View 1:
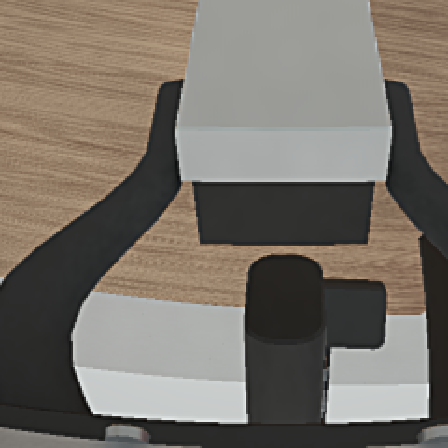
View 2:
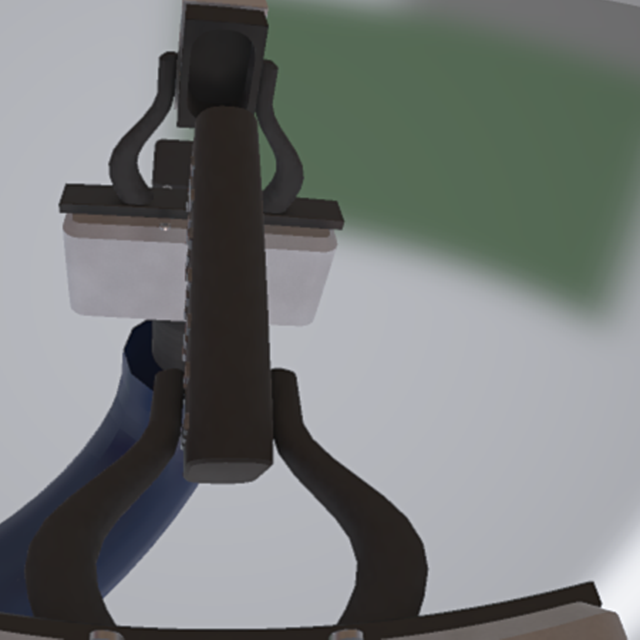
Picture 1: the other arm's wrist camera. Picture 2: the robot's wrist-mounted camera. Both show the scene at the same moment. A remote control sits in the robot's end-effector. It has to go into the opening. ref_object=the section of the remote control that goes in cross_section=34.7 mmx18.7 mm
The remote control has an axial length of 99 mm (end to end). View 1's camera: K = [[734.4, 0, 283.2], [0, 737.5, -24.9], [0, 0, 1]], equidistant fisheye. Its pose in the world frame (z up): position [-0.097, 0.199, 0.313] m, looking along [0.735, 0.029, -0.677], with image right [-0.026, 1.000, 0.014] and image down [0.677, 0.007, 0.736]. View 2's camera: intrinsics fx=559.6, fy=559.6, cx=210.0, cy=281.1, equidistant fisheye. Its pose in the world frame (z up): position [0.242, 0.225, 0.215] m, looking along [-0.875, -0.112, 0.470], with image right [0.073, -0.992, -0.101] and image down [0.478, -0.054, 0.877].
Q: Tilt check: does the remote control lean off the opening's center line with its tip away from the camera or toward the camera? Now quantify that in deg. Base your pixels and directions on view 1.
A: Away, 15 degrees

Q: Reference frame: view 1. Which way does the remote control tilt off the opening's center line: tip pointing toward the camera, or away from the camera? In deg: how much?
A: Away, 15 degrees

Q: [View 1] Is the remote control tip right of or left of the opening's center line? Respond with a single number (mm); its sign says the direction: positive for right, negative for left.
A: 0.3

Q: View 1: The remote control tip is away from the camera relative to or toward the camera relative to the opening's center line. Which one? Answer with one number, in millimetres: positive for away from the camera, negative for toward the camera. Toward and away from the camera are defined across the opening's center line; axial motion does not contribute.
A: -2.6

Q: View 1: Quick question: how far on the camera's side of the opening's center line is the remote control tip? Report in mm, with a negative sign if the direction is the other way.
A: 2.6

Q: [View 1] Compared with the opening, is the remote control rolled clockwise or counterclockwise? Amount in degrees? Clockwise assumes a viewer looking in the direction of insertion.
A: Counterclockwise, 1 degree

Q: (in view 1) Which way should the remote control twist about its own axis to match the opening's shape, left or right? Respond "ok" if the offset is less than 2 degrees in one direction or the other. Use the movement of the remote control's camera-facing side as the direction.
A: ok

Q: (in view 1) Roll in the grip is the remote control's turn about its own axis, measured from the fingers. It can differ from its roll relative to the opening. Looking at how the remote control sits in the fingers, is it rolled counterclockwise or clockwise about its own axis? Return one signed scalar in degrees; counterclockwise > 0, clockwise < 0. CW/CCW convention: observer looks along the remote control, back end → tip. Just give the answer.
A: -7
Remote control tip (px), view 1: [285, 293]
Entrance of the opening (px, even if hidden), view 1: [283, 158]
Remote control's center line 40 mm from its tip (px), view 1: [284, 405]
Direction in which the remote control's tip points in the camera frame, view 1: [0.00, -0.97, -0.24]
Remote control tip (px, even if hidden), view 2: [223, 144]
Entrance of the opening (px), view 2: [220, 78]
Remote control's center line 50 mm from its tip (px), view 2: [224, 287]
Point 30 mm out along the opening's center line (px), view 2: [223, 117]
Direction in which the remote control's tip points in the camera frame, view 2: [0.00, -0.88, 0.48]
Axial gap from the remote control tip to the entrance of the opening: 42.6 mm
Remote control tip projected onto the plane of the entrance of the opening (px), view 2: [218, 84]
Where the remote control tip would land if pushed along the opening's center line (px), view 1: [285, 167]

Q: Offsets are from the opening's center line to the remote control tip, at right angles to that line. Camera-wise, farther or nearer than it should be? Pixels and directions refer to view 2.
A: Farther

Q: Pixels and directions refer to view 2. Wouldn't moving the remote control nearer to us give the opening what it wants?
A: Yes

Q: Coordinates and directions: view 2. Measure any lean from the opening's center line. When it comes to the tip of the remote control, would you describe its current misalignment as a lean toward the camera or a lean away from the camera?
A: Toward

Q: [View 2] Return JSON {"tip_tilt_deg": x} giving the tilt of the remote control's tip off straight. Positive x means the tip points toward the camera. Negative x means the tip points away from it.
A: {"tip_tilt_deg": 15}
